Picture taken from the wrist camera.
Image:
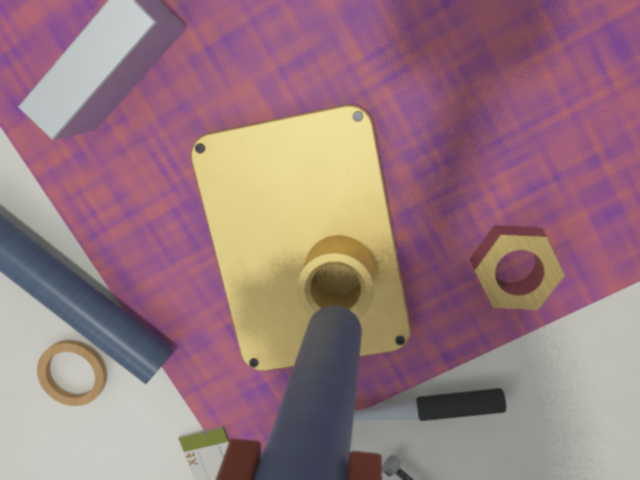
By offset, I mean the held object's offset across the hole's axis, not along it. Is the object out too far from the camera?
Yes
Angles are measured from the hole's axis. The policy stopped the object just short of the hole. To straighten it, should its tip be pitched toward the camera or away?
Its tip should be pitched toward the camera.
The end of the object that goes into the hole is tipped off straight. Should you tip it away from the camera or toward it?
toward
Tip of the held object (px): (334, 331)
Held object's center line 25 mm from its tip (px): (328, 357)
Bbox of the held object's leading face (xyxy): [307, 305, 362, 357]
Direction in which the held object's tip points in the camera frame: [0.10, -0.21, 0.97]
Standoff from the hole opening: 24.3 mm
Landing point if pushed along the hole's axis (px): (338, 307)
